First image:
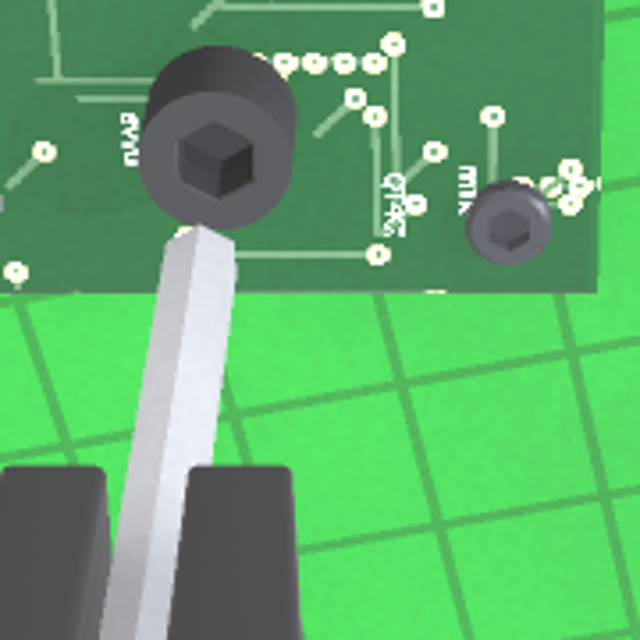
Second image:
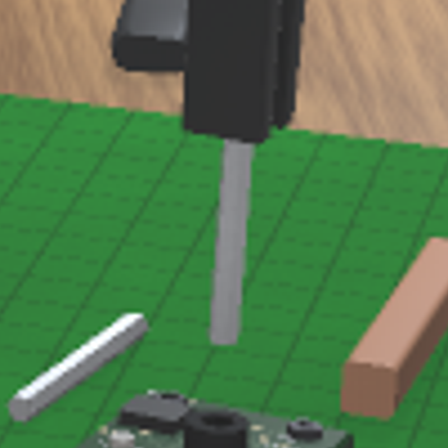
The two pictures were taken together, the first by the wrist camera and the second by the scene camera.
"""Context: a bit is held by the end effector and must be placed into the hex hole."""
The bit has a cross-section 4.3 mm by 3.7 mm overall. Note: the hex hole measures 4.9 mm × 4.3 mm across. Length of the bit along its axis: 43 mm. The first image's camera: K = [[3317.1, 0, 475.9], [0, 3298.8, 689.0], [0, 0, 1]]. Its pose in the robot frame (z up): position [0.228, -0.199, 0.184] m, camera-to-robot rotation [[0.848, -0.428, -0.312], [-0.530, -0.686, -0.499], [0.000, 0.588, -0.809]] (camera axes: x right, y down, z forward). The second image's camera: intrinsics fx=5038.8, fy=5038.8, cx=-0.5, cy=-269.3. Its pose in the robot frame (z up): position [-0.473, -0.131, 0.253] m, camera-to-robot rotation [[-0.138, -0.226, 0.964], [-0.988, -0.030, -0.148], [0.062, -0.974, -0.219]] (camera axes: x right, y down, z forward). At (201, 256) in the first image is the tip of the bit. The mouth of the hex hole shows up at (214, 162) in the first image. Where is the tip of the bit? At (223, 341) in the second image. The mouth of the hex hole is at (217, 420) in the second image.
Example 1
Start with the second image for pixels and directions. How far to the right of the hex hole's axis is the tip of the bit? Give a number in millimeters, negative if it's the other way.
0
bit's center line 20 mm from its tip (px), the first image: (172, 450)
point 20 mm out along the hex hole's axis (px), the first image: (190, 335)
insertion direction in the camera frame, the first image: [0.00, -0.59, 0.81]
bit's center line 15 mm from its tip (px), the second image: (231, 237)
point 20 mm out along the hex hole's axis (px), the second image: (228, 282)
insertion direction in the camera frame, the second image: [-0.06, 0.97, 0.22]
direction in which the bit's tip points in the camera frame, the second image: [-0.06, 0.97, 0.23]
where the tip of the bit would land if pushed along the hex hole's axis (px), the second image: (217, 420)
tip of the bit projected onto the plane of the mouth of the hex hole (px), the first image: (215, 161)
